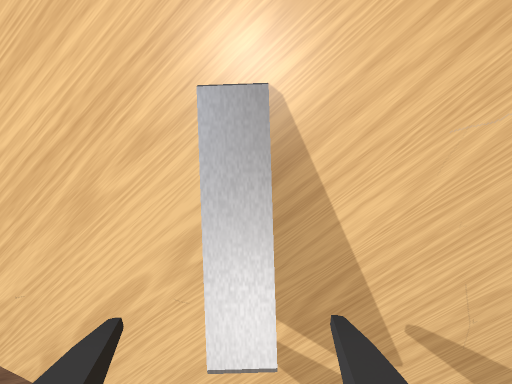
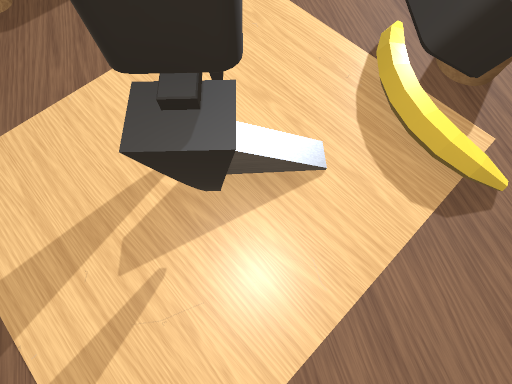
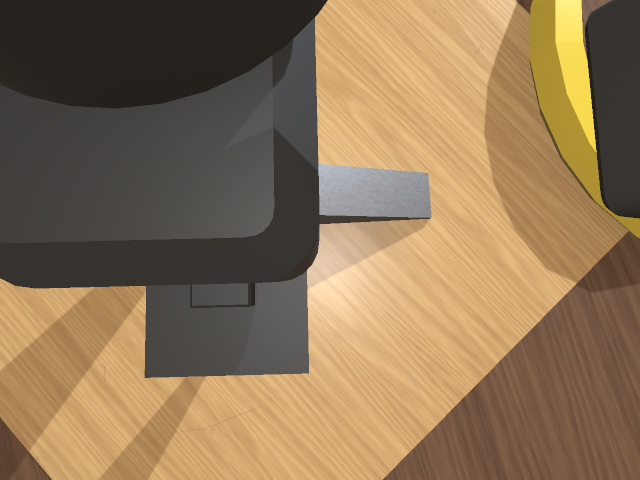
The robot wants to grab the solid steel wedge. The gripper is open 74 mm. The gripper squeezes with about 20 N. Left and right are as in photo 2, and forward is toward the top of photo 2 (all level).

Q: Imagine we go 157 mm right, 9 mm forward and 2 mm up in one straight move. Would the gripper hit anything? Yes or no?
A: No
